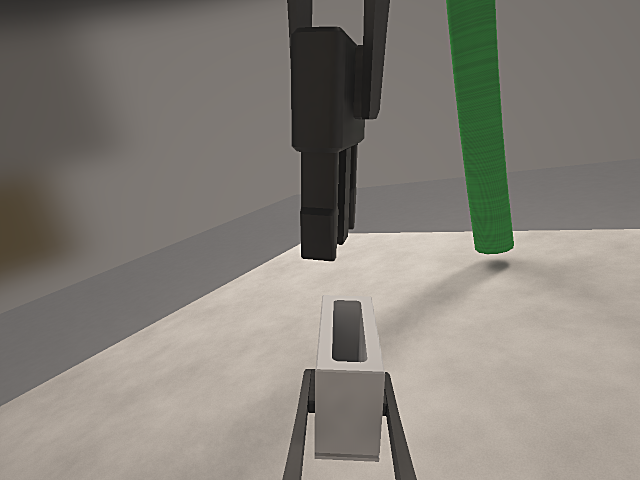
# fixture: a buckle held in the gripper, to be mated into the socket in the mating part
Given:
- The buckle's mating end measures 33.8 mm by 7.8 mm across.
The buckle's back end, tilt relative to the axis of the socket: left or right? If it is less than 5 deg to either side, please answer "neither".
neither
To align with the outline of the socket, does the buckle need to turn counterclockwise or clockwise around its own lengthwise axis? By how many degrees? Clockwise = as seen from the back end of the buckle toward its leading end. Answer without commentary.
Counterclockwise, 11 deg
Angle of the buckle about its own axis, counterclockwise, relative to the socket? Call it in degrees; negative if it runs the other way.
-11
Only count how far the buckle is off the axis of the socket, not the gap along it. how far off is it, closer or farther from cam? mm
closer, 6 mm
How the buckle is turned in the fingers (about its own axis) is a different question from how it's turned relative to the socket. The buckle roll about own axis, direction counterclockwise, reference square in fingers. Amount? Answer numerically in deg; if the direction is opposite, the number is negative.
24
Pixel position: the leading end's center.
[331, 240]
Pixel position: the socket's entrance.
[348, 326]
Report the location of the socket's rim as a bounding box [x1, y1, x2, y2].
[331, 299, 367, 362]
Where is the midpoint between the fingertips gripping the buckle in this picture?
[333, 117]
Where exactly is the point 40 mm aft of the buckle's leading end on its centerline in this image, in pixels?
[334, 75]
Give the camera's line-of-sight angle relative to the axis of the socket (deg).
61 deg
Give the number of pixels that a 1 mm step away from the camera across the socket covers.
1.7
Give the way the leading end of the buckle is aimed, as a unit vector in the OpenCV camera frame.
[-0.01, 0.96, 0.29]
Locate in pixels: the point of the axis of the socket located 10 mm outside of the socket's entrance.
[349, 295]
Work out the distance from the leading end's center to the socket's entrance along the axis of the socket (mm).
28 mm
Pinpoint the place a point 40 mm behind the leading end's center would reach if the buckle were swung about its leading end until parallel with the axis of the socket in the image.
[334, 75]
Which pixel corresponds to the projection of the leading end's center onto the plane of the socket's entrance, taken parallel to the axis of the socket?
[329, 336]
